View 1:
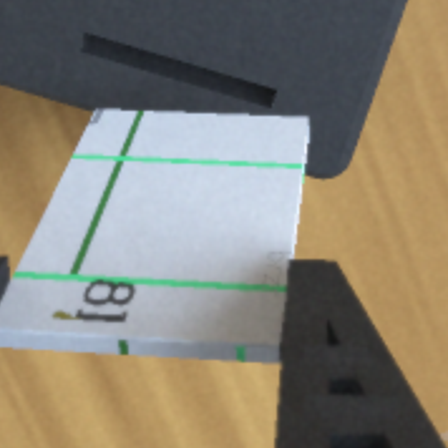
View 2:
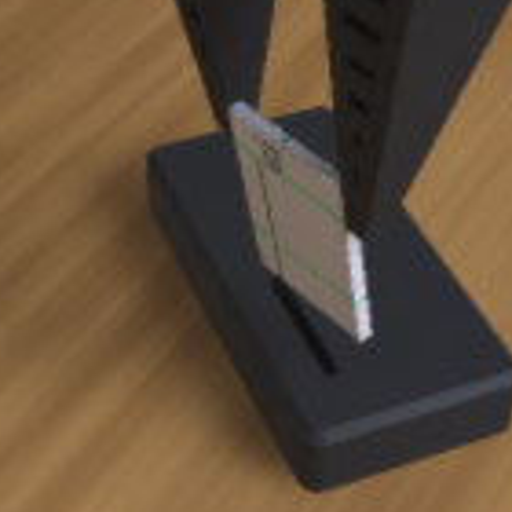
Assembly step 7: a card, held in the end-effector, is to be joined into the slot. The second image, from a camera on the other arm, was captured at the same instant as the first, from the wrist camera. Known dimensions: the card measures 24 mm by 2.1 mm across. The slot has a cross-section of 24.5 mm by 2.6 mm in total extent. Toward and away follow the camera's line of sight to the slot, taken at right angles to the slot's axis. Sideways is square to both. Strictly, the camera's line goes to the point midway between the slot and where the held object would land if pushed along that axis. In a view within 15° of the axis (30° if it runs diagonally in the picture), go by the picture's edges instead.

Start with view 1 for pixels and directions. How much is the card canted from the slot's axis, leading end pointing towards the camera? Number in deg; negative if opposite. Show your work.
Leading end at (202, 120)
30 mm back along its center line: (138, 328)
If it were straight, that would be at (147, 279)
The difference has a component of 52.8 px away from the camera
At about 10.47 px/mm, that's 52.8 / 10.47 = 5.0 mm
Its back end leans asin(5.0 / 30) = 10° that way, so its leading end points towards the camera
Answer: +10

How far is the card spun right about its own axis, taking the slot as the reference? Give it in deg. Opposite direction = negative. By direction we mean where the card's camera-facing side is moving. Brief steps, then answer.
Across its leading end, its midline runs from (97, 115) to (309, 124)
Matched to the slot, that would run from (98, 90) to (304, 149)
So it's rolled about 17° left
Answer: -17
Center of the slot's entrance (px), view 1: (178, 70)
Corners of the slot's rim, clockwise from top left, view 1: (84, 32), (277, 89), (271, 108), (79, 51)
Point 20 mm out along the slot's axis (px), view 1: (144, 145)
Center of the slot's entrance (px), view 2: (302, 324)
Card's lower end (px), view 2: (314, 297)
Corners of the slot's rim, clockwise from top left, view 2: (267, 279), (281, 275), (340, 372), (326, 377)
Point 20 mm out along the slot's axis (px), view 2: (306, 232)
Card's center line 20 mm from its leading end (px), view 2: (298, 206)
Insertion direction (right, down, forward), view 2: [-0.02, 0.62, 0.79]
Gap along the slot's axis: 10.4 mm
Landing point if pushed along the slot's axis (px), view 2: (312, 343)
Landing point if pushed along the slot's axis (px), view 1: (214, 83)

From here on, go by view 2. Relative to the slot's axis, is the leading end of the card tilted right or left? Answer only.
Right

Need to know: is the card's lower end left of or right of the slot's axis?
Right

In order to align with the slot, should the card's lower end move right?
No
